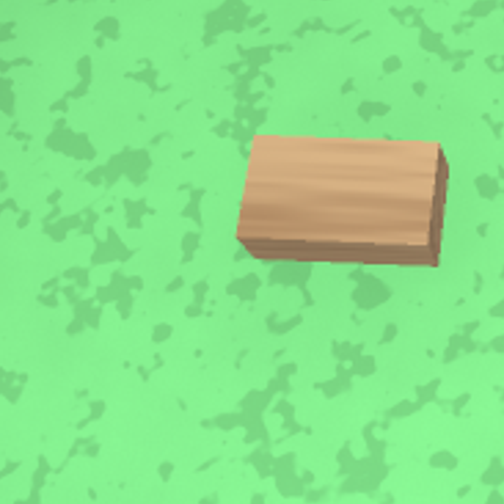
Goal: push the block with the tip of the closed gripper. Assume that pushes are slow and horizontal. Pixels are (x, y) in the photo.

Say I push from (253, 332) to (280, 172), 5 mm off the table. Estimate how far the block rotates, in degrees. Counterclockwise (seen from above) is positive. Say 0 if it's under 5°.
-44
